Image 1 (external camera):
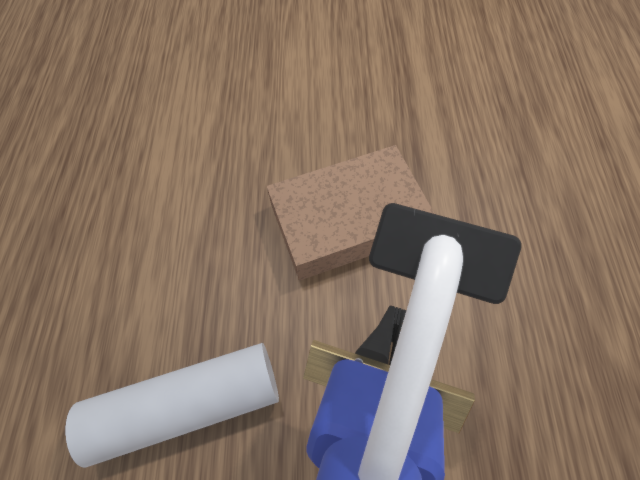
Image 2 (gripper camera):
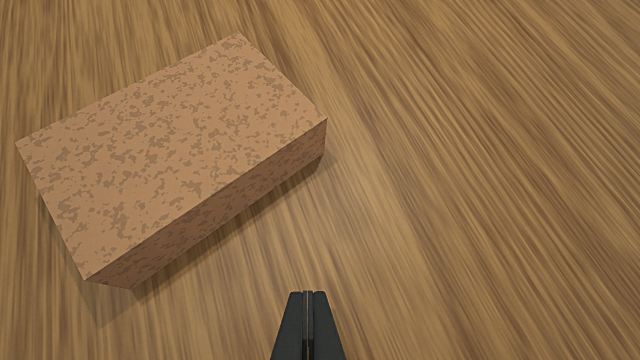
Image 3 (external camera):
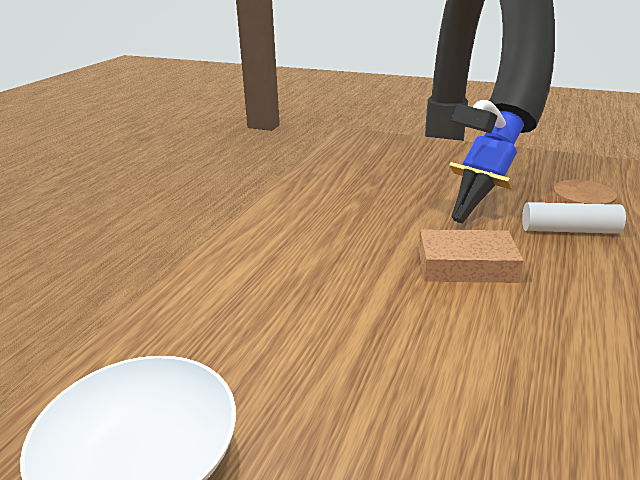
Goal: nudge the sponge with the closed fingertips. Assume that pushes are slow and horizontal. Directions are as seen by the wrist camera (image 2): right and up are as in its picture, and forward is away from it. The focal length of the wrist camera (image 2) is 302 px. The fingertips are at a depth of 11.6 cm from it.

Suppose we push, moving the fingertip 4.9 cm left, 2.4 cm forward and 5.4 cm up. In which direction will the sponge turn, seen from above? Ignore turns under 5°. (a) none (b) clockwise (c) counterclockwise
a

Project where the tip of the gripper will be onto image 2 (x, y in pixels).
(203, 167)

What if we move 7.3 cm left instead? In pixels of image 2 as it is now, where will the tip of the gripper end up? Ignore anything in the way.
(116, 305)

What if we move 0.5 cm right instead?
(321, 305)

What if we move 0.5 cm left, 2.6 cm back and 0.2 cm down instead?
(287, 349)
